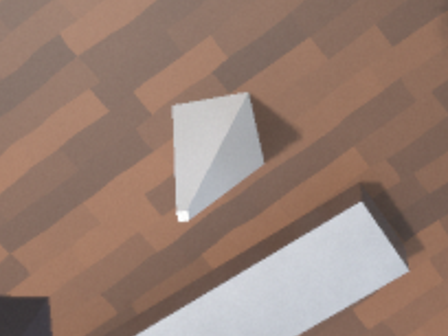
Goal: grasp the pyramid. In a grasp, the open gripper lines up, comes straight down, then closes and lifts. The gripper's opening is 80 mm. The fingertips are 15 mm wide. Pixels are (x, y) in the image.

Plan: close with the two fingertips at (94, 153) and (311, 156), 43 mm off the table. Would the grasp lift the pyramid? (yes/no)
yes
